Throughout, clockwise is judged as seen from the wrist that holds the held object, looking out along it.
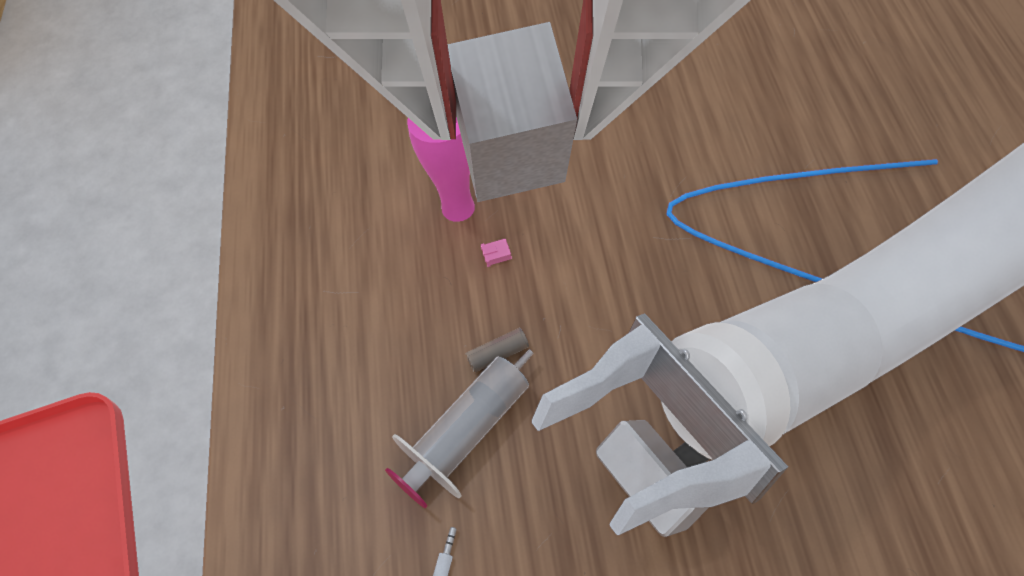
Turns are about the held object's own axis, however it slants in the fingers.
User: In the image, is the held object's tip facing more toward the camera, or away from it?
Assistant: away

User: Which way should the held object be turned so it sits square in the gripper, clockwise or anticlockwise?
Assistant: clockwise
